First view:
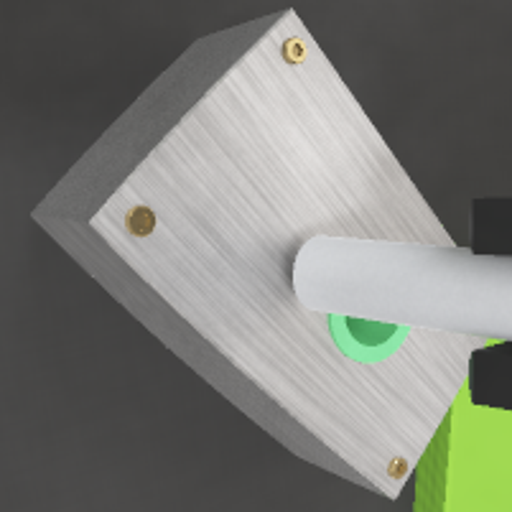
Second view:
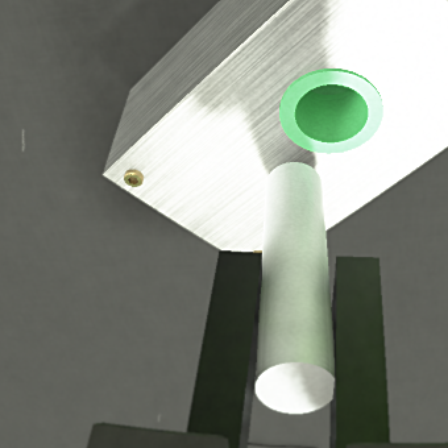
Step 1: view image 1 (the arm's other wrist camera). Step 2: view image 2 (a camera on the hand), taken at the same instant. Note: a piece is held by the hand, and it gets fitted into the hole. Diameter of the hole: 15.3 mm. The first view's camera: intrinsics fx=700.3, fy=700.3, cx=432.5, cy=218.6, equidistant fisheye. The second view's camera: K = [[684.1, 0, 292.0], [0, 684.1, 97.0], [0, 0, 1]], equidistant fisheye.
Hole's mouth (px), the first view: (375, 306)
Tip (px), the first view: (318, 273)
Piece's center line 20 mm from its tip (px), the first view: (421, 285)
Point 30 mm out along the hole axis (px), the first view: (506, 329)
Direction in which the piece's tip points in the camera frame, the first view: [-0.85, -0.05, 0.53]
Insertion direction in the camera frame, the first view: [-0.74, -0.04, 0.67]
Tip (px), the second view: (294, 186)
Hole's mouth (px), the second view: (331, 114)
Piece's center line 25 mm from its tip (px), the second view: (294, 258)
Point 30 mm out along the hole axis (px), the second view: (337, 220)
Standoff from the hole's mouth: 4 mm
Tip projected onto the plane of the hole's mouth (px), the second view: (294, 173)
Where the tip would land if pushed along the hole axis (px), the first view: (303, 270)
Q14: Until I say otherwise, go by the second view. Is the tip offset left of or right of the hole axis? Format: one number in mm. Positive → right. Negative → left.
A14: -8
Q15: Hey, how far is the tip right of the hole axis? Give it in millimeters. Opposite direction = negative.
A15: -8
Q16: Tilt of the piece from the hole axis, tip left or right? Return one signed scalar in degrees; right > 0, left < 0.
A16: -1
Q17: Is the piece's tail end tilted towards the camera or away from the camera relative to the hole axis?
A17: Towards
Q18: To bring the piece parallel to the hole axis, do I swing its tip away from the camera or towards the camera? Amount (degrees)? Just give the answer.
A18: Towards, 11°
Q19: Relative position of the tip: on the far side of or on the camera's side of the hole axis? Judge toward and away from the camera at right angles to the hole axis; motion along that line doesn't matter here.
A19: Far side
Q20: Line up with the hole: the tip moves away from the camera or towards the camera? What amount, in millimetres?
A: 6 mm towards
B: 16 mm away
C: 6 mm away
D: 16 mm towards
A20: D
